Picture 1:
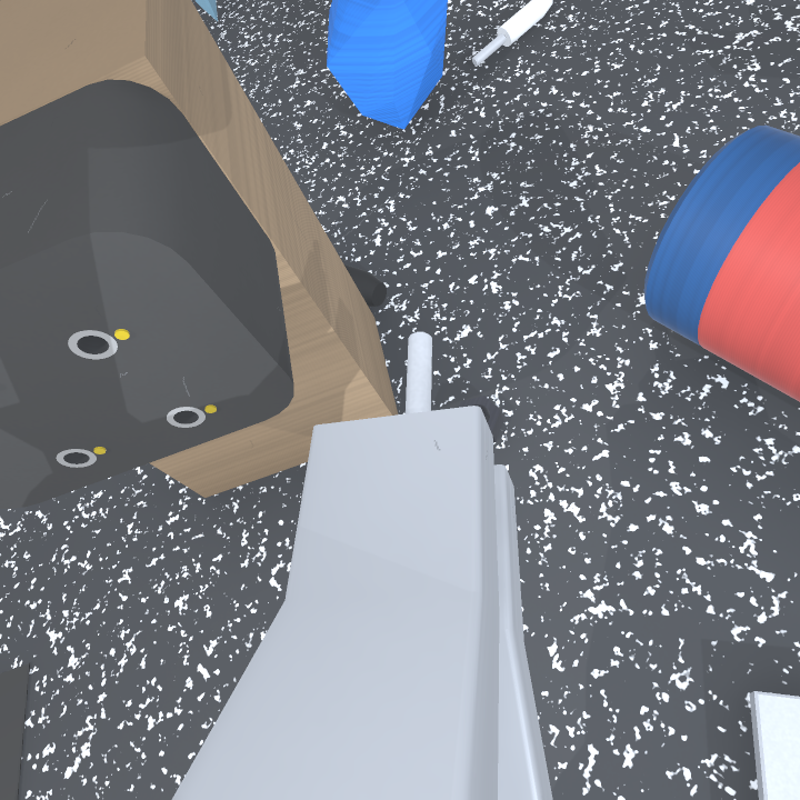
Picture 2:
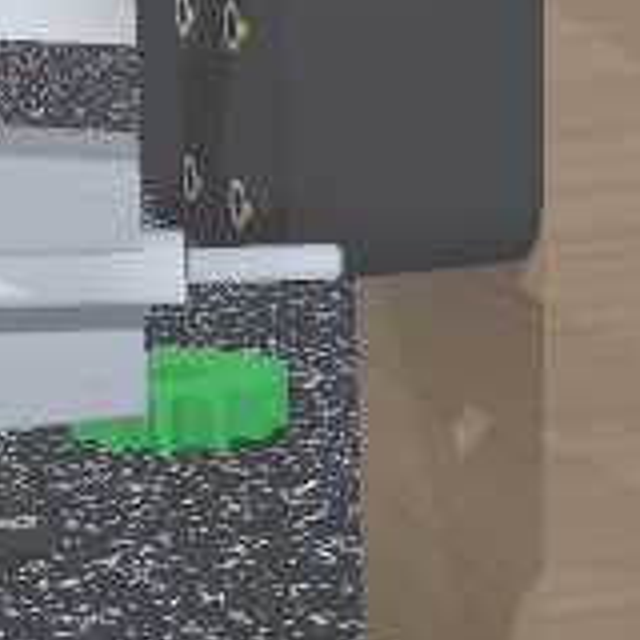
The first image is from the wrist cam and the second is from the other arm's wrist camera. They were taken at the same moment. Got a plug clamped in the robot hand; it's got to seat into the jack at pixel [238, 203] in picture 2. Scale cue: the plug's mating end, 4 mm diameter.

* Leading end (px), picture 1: [420, 336]
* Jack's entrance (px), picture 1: [186, 417]
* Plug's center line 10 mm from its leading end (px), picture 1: [418, 387]
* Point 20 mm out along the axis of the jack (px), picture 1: [188, 518]
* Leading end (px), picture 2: [340, 261]
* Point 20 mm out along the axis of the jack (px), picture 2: [93, 216]
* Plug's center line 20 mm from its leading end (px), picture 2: [166, 267]
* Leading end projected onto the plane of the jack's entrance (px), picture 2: [356, 259]
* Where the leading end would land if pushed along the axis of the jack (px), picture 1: [417, 327]
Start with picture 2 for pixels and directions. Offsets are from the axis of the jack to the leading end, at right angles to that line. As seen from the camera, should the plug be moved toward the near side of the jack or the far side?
far
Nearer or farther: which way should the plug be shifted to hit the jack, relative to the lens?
Farther
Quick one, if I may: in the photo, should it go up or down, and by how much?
Up, 8.3 mm
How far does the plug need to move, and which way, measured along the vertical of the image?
8.3 mm toward the top
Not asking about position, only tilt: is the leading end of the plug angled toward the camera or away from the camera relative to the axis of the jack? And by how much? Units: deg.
14° toward
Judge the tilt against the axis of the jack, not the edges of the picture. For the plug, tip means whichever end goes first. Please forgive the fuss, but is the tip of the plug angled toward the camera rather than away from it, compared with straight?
Yes
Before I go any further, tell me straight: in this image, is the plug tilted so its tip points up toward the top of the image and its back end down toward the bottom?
No
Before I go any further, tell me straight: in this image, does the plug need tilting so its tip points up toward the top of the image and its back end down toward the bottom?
Yes
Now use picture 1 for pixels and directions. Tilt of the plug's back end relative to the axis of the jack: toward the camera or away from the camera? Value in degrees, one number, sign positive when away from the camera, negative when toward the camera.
4
